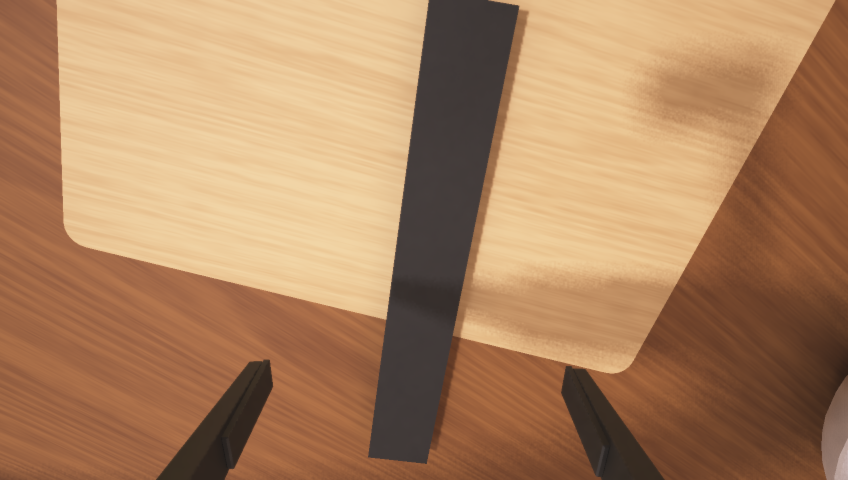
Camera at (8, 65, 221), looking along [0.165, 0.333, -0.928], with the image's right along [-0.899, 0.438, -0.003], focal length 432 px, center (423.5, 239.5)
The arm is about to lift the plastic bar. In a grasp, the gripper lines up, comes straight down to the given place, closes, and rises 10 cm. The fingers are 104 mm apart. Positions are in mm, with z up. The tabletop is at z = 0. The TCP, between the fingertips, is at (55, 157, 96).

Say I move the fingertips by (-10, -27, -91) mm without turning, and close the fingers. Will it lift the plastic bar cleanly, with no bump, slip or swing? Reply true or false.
true

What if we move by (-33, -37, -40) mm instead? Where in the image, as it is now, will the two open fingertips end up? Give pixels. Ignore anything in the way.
(322, 210) and (581, 216)

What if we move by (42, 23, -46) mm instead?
(257, 374) and (469, 379)

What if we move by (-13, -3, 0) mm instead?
(299, 353) and (596, 360)

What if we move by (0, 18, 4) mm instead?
(295, 416) and (582, 422)

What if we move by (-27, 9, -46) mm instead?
(366, 300) and (596, 305)

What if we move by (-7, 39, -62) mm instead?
(364, 343) and (564, 347)

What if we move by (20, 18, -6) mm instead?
(259, 414) and (525, 420)

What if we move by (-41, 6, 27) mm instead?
(372, 398) and (733, 406)
